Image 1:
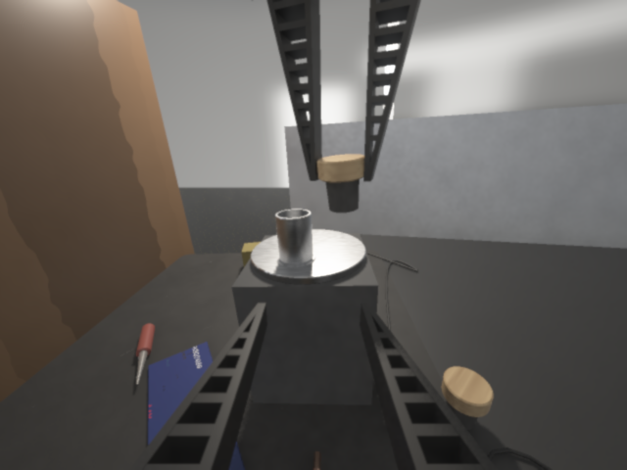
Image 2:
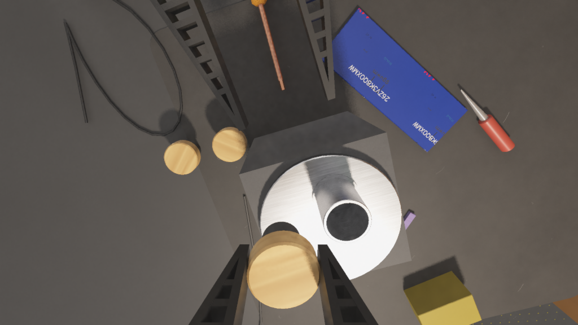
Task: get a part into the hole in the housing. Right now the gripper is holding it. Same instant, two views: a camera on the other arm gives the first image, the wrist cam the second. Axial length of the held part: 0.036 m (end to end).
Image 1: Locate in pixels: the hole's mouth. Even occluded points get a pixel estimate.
x=293, y=213
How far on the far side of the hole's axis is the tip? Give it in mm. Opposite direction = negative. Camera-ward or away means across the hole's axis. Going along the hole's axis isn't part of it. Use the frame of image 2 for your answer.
+0.2
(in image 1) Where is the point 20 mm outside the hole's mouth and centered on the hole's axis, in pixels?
x=291, y=187
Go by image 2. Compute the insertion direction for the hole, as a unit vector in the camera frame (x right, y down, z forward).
[-0.01, -0.29, 0.96]
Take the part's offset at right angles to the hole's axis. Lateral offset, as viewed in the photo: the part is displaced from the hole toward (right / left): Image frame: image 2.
Left
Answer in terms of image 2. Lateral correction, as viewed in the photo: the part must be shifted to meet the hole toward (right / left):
Right
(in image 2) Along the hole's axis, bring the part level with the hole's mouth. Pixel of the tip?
x=281, y=235
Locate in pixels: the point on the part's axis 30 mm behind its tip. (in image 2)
x=283, y=269
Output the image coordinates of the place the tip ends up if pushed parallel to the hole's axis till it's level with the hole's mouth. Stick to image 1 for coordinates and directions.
x=343, y=212
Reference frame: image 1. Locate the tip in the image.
x=343, y=208
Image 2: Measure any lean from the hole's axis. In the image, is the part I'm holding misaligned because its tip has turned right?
No
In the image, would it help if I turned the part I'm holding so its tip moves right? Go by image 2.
Yes
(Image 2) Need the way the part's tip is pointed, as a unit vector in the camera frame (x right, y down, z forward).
[-0.04, -0.21, 0.98]
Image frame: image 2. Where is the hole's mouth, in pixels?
x=347, y=222
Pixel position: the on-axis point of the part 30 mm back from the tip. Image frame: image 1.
x=341, y=166
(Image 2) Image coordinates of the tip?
x=281, y=239
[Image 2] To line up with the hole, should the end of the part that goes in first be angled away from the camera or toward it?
toward
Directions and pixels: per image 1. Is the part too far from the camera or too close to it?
Too close to the camera, by 4.1 mm.
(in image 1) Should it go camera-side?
No.
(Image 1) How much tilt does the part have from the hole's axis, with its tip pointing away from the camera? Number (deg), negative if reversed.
+4
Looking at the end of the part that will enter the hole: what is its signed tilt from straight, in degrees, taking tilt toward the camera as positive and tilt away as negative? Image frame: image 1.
-4°
